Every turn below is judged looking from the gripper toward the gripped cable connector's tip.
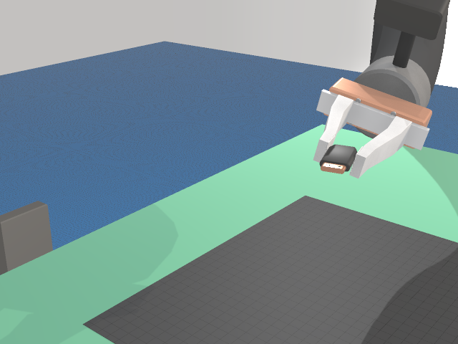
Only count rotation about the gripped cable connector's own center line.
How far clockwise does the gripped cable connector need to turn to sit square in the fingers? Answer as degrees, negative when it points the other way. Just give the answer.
-13

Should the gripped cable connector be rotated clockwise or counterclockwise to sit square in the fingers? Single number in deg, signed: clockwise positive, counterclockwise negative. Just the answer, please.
-13
